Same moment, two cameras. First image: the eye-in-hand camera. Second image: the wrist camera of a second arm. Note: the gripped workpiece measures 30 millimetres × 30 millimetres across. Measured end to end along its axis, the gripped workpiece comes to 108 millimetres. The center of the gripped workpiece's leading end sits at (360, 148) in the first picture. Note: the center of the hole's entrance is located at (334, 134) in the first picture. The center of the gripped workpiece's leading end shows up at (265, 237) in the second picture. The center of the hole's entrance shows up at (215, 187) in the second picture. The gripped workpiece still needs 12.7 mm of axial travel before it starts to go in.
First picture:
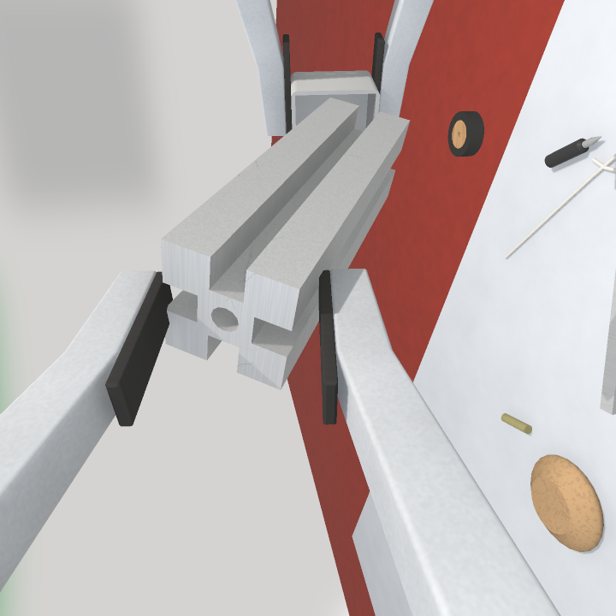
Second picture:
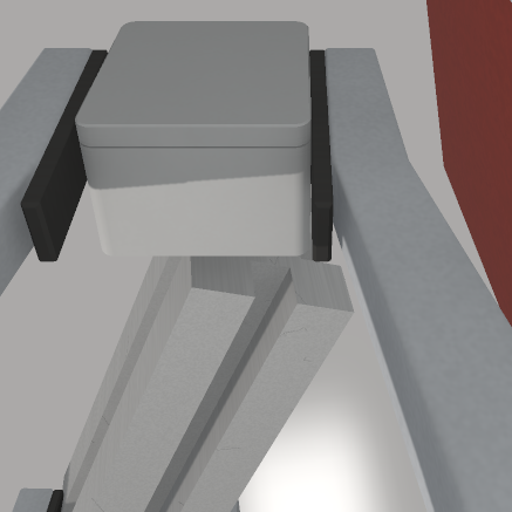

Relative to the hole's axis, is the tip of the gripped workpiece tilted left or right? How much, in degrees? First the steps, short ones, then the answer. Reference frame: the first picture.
Tip at (360, 148)
50 mm back along its center line: (315, 205)
If it were straight, that would be at (379, 217)
The difference has a component of 59.2 px left
At about 3.36 px/mm, that's 59.2 / 3.36 = 17.6 mm
Its tail end leans asin(17.6 / 50) = 21° that way, so its tip points right
=> right, 21°

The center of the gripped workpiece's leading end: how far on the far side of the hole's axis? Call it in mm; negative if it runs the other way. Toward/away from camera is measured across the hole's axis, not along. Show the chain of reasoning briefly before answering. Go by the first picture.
The first picture: tip at (360, 148), hole at (334, 134)
The second picture: tip at (265, 237), hole at (215, 187)
Let g be the gap along the axis, d the offset away from the first picture's camera, and s the offset to the right in the first picture
s ≈ 8.2 mm
In the first picture it looks 7.1 mm out along the axis: 0.37 g + 0.93 d - 0.05 s = 7.1
In the second picture it looks 10.3 mm out along the axis: 0.77 g - 0.58 d + 0.26 s = 10.3
Solving: g = 12.8 mm, d = 3.0 mm
=> 3.0

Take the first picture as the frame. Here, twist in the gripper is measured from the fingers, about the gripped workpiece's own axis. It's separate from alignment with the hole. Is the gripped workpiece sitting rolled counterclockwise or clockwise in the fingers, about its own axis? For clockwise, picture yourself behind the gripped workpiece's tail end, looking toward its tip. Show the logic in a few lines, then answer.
Across its tip, its midline runs from (323, 137) to (398, 160)
Square in the fingers, that would run from (322, 144) to (399, 153)
So it's rolled about 10° clockwise
=> clockwise

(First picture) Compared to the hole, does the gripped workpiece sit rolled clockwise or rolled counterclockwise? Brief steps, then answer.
Across its tip, its midline runs from (323, 137) to (398, 160)
Matched to the hole, that would run from (322, 144) to (399, 153)
So it's rolled about 10° clockwise
=> clockwise

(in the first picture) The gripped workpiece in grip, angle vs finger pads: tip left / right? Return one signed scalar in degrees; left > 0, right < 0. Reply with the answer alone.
-20

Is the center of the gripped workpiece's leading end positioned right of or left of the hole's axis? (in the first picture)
right

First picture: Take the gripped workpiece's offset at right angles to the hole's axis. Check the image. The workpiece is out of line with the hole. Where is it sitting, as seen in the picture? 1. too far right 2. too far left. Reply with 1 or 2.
1

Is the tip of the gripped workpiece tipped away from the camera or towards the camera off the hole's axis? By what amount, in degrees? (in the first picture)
away, 9°

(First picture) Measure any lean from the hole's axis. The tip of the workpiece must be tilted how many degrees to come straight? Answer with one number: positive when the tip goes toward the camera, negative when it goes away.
+9°

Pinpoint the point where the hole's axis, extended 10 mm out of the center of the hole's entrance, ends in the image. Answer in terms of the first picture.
(336, 144)

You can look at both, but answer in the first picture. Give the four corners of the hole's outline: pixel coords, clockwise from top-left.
(295, 95), (376, 93), (370, 169), (297, 171)

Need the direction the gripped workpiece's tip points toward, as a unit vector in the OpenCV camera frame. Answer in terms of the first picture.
[0.35, -0.58, 0.74]

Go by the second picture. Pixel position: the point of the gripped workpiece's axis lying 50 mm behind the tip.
(184, 400)

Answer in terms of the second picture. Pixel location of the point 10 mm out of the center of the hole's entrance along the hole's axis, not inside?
(218, 229)

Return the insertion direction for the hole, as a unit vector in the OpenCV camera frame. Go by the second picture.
[0.00, -0.85, -0.52]

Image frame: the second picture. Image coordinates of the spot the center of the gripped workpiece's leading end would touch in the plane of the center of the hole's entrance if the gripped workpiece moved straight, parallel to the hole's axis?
(263, 185)

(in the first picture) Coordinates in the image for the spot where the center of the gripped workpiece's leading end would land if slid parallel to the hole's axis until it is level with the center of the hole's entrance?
(356, 135)

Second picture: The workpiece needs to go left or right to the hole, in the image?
Left
